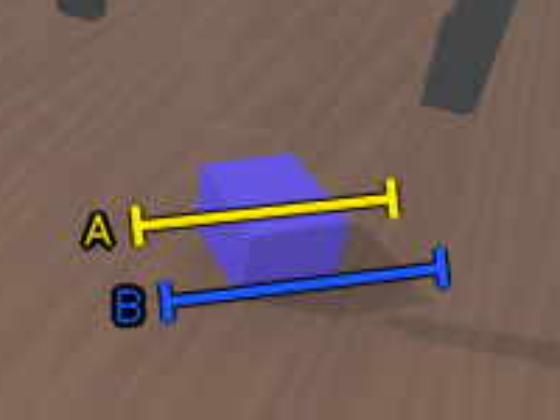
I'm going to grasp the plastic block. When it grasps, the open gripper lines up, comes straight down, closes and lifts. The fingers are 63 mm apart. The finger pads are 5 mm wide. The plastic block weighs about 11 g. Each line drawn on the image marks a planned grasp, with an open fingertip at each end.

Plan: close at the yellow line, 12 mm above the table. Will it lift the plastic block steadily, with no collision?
Yes
